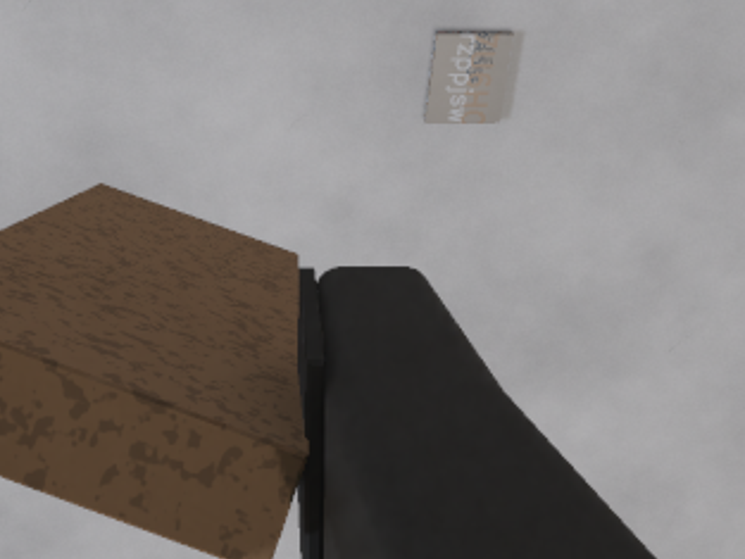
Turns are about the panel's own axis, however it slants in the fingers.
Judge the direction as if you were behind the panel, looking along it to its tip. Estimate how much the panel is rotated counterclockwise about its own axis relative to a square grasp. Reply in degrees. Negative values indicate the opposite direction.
-19
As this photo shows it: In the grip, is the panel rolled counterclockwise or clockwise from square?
Clockwise
